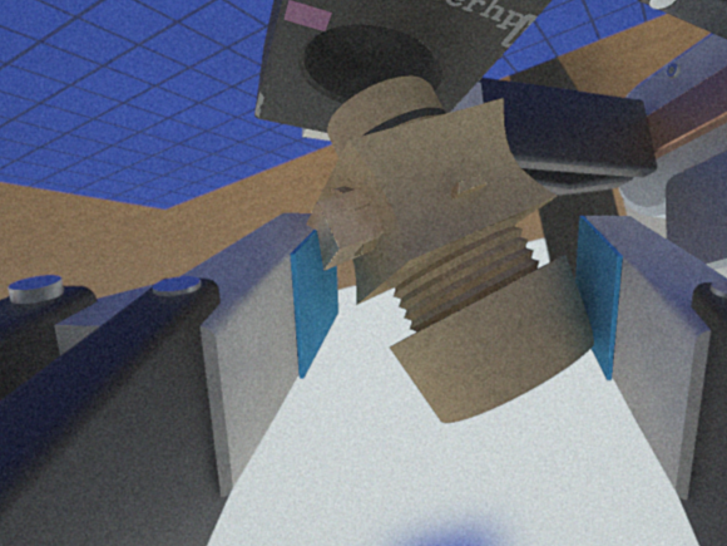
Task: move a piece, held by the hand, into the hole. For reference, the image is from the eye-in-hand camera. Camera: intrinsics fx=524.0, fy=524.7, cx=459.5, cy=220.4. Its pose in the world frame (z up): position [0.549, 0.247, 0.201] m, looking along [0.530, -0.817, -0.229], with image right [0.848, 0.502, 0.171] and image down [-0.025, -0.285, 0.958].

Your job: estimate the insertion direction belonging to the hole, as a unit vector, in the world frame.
[0.19, 0.00, -0.98]

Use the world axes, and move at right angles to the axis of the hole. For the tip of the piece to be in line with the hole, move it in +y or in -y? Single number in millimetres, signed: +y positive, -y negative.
2

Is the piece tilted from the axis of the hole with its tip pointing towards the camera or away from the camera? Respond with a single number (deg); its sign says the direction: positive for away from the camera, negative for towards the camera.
-5

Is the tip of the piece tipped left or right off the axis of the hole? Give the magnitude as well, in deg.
left, 28°

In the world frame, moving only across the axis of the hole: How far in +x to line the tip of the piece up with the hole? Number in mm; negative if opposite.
-3

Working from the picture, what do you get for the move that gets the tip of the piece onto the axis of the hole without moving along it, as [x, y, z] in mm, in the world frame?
[-2.7, 2.4, -0.5]

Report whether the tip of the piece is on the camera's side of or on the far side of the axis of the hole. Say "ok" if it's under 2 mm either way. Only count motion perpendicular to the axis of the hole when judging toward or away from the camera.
far side

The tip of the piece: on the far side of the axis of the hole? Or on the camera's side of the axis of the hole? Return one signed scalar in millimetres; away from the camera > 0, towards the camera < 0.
3

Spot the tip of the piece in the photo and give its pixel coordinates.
(378, 109)

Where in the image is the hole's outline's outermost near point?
(373, 29)

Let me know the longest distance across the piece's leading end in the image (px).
109 px

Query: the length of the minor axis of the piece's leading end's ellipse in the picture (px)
43 px

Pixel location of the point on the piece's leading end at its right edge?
(426, 90)

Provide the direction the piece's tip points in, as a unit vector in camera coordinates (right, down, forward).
[-0.46, -0.88, 0.14]

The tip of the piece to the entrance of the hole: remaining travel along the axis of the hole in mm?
6 mm

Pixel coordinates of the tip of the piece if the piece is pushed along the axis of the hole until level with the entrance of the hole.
(380, 82)

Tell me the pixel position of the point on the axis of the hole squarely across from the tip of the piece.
(370, 99)
